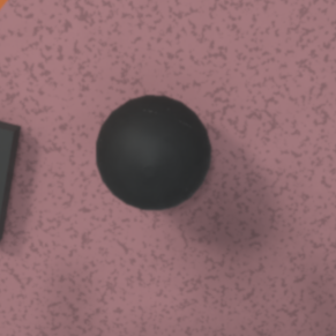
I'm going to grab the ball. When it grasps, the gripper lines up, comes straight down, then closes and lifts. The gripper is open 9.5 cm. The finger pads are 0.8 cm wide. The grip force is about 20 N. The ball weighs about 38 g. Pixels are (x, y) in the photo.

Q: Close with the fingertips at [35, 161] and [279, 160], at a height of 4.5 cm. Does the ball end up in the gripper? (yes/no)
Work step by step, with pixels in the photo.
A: Way in: clear.
The fingers overlap it by 0.4 cm from their tips.
They meet a corner or a slope.
That's too steep for friction to hold.
Answer: no
